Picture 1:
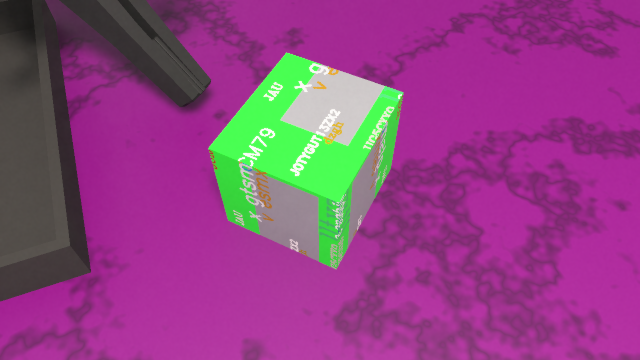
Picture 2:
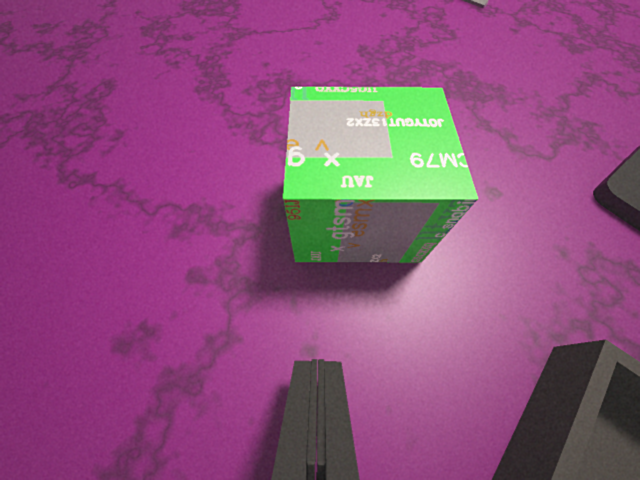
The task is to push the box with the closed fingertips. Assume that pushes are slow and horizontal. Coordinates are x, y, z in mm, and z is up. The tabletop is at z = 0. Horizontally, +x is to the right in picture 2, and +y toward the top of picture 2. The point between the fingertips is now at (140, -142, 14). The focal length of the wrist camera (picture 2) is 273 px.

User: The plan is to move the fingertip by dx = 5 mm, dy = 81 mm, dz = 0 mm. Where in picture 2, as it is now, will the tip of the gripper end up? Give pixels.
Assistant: (327, 198)

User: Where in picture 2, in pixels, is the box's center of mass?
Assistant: (362, 182)

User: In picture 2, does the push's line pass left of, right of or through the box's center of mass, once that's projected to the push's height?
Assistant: Left of it

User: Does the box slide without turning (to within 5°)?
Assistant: No

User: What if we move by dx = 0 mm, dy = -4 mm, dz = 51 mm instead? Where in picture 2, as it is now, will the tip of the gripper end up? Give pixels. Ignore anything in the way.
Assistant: (317, 391)

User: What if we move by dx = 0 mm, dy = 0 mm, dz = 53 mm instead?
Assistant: (317, 370)

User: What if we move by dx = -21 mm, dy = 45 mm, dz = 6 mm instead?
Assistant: (269, 259)

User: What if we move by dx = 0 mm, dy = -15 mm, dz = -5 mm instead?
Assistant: (317, 420)

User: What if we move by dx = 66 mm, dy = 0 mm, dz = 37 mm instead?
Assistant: (575, 374)
